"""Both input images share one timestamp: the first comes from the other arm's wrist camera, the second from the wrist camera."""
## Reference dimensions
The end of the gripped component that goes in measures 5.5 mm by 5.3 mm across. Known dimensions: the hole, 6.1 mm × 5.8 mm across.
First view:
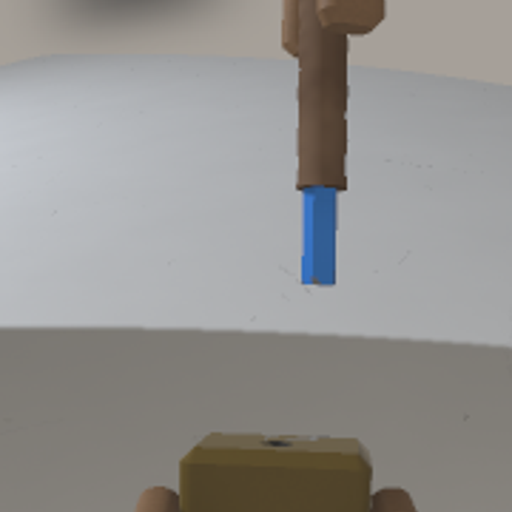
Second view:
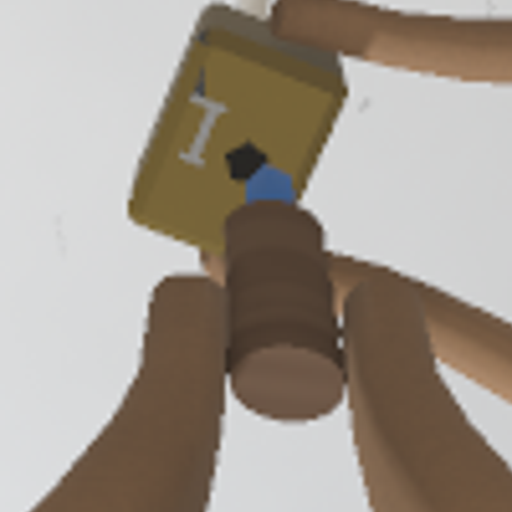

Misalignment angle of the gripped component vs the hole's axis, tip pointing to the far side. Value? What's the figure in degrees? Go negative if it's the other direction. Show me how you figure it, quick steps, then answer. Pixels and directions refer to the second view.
Tip at (269, 186)
50 mm back along its center line: (287, 373)
If it were straight, that would be at (274, 368)
The difference has a component of 5.5 px to the far side
At about 10.15 px/mm, that's 5.5 / 10.15 = 0.5 mm
Its tail end leans asin(0.5 / 50) = 1° that way, so its tip points to the near side
=> -1
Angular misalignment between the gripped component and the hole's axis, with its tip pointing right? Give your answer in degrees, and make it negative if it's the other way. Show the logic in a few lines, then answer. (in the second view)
Tip at (269, 186)
50 mm back along its center line: (287, 373)
If it were straight, that would be at (274, 368)
The difference has a component of 12.5 px right
At about 11.27 px/mm, that's 12.5 / 11.27 = 1.1 mm
Its tail end leans asin(1.1 / 50) = 1° that way, so its tip points left
=> -1
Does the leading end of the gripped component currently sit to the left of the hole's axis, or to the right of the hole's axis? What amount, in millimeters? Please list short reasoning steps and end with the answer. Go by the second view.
Tip at (269, 186), hole at (246, 163)
Gap along the axis ≈ 26.3 mm
Pushed straight in, it lands at (267, 123)
Its miss has a component of 20.7 px right
Scale that way ≈ 7.37 px/mm
Offset = 20.7 / 7.37 = 2.8 mm
=> Right, 2.8 mm
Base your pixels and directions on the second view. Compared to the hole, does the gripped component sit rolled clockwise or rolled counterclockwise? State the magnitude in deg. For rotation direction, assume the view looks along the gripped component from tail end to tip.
Unclear from this view: probably between 6° clockwise and 24° counterclockwise. I'd look again from closer, or from another side.
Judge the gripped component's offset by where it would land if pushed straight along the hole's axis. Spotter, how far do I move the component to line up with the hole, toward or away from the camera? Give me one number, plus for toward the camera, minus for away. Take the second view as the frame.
-5.6 mm
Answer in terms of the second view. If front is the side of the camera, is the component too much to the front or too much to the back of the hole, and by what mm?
Too much to the front, 5.6 mm.
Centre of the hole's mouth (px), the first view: (276, 443)
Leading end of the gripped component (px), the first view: (319, 284)
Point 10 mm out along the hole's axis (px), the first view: (278, 383)
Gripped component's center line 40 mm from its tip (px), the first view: (322, 46)
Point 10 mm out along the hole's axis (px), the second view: (246, 186)
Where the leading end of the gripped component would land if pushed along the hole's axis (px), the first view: (314, 445)
